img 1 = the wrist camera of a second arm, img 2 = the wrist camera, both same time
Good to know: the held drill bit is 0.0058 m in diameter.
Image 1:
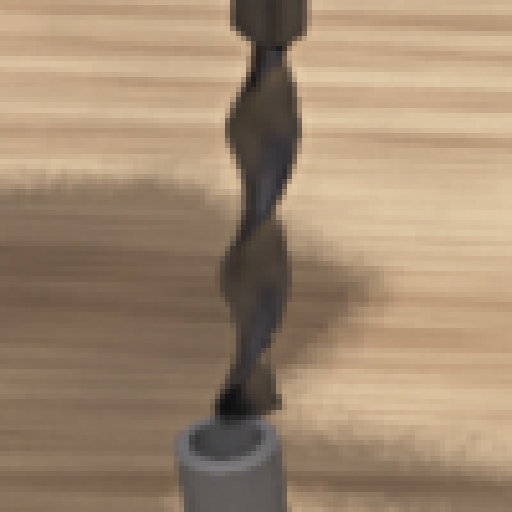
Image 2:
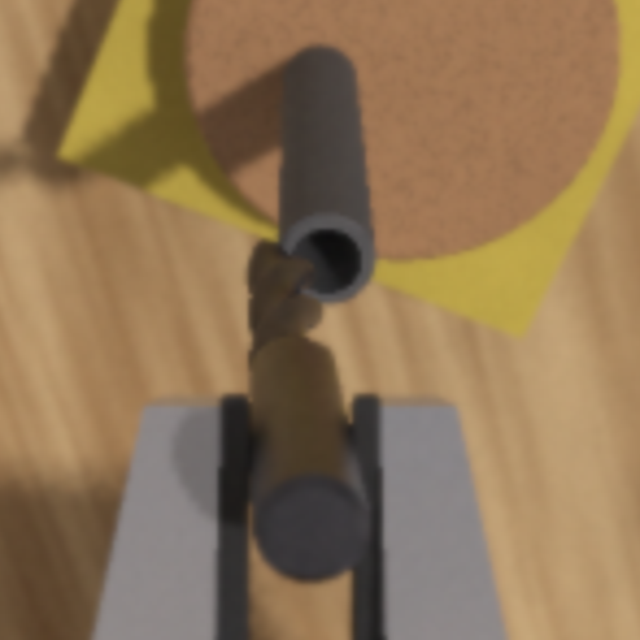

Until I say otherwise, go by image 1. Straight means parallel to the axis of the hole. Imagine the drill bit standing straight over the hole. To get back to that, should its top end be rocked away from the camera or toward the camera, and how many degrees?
Away from the camera, 7.5 degrees.
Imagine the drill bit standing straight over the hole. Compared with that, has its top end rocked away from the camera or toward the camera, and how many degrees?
Toward the camera, 7.5 degrees.
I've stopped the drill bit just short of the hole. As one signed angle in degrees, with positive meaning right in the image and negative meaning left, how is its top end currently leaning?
8.2°
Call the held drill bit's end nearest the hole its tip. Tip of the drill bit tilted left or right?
Left
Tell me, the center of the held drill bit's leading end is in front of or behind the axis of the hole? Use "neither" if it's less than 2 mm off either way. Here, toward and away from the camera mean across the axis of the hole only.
behind
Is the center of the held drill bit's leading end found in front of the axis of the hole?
no
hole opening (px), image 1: (226, 439)
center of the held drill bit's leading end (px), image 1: (246, 407)
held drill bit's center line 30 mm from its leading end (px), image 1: (264, 110)
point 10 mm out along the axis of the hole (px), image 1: (212, 336)
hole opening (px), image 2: (326, 261)
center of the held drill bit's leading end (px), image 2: (279, 266)
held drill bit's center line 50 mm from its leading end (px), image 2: (300, 431)
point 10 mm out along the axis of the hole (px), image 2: (328, 307)
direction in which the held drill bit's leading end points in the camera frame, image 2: [-0.03, -0.19, 0.98]
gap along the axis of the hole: 0.6 mm
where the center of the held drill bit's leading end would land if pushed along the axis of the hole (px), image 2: (279, 263)
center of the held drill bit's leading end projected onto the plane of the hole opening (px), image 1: (247, 413)
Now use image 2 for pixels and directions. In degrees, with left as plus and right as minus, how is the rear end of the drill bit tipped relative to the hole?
-2.0°
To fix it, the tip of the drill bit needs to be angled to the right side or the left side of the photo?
It needs to be angled to the right side.
